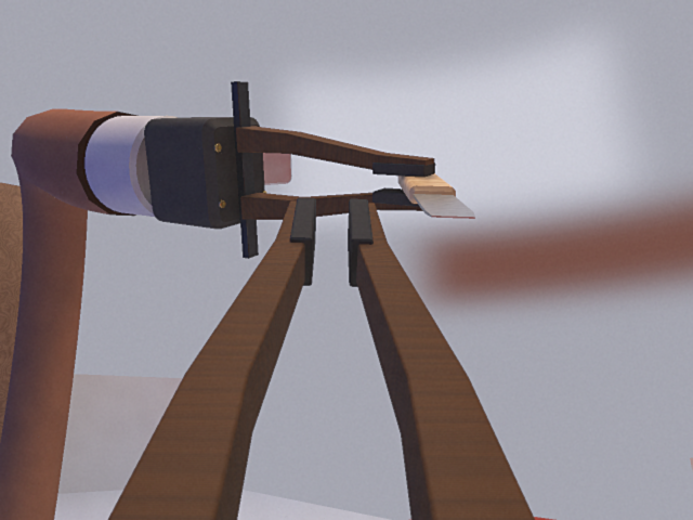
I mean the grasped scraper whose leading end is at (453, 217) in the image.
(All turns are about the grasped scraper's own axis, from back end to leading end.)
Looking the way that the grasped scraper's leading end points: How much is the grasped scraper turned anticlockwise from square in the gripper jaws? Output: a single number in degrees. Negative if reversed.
3
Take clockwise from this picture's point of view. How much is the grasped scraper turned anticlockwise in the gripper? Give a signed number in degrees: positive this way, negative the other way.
-3
